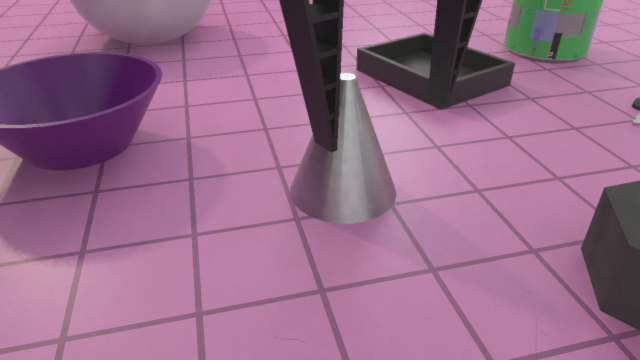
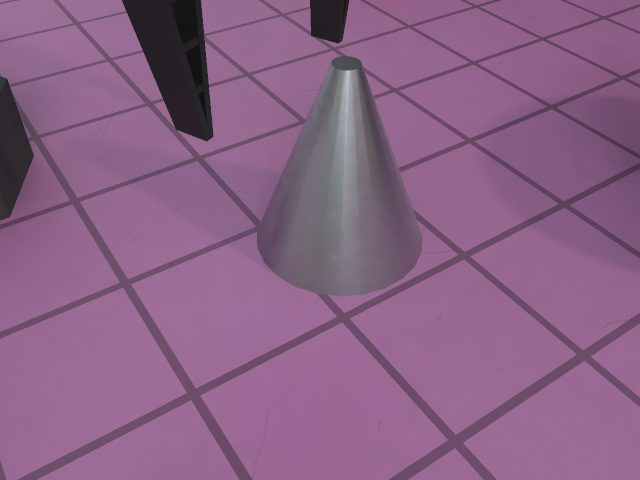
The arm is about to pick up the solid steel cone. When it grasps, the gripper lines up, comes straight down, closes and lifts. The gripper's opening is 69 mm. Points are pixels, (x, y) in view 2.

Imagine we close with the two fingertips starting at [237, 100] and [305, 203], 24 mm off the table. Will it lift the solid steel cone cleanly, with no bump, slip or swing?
No
